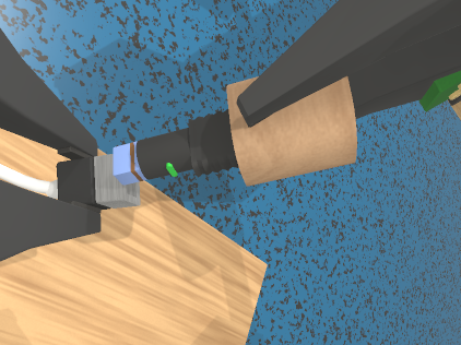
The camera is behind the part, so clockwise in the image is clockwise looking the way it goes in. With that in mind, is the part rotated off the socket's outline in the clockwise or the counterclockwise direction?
It's rotated off in the clockwise direction.

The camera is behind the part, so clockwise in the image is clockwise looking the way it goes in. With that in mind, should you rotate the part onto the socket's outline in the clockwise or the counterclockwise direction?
Rotate it in the counterclockwise direction.

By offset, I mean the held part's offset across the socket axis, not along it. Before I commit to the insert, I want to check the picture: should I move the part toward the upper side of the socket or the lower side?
Move it toward the lower side in the picture.

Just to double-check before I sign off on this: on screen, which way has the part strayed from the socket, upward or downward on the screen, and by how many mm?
Upward, 4.2 mm

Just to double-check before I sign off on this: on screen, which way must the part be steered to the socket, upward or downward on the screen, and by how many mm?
Downward, 4.2 mm

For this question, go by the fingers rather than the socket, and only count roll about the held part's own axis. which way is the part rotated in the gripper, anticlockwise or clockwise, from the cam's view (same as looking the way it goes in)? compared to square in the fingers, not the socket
clockwise

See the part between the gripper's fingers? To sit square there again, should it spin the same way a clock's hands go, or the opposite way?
It should spin the opposite way to a clock's hands, by 20°.

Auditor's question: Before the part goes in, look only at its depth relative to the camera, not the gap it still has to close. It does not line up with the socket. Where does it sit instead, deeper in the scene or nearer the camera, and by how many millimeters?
Nearer the camera, 8.6 mm

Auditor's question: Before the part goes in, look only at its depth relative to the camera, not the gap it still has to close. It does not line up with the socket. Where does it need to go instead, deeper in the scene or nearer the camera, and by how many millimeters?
Deeper in the scene, 8.6 mm

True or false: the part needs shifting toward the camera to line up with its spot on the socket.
False

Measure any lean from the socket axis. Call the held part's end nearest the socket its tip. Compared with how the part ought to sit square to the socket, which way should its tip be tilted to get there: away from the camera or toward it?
Away from the camera

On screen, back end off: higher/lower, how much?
Higher, 5°

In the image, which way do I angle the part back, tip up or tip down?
Tip up

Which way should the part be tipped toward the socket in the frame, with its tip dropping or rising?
rising
